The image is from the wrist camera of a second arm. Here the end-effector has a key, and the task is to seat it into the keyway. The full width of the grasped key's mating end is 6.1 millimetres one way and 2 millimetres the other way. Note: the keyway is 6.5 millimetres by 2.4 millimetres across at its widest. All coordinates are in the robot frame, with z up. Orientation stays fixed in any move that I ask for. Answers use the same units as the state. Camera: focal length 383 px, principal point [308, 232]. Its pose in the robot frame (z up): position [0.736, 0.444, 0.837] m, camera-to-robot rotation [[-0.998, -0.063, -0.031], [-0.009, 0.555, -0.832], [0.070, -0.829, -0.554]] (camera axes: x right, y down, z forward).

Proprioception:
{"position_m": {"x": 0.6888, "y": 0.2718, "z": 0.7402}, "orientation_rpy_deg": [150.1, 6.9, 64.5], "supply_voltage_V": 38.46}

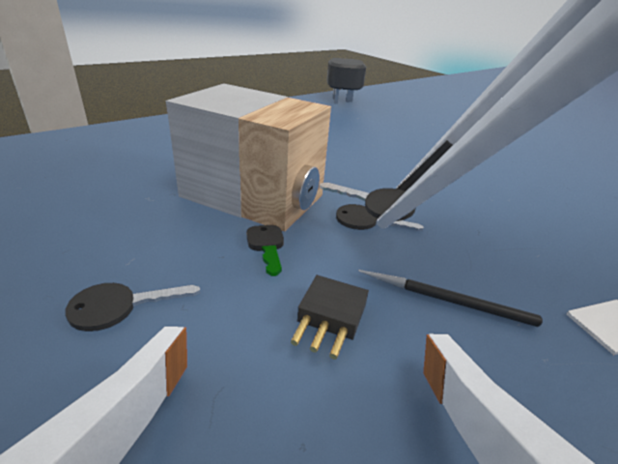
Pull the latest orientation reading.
[150.1, 6.9, 64.5]
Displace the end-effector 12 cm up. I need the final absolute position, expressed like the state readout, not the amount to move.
{"x": 0.6888, "y": 0.2718, "z": 0.8602}
